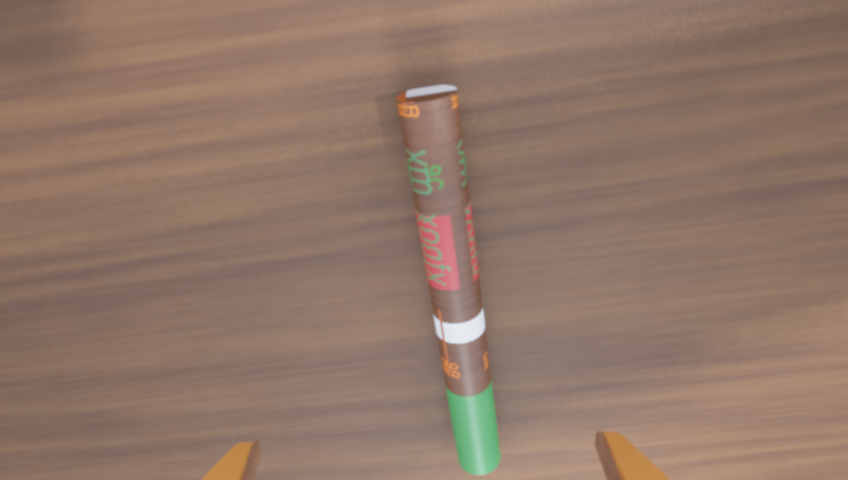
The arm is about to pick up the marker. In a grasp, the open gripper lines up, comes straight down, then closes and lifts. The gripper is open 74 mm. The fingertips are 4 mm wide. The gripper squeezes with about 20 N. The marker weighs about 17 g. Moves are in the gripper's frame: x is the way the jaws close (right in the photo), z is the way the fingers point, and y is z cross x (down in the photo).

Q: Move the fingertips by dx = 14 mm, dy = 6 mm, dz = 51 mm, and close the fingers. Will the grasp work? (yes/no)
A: no

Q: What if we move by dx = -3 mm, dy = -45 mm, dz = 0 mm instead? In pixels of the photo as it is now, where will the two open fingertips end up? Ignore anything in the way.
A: (201, 275) and (608, 264)

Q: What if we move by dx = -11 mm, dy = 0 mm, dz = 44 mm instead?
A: (262, 326) and (514, 318)

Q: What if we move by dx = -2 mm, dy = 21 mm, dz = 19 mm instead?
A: (286, 442) and (558, 434)
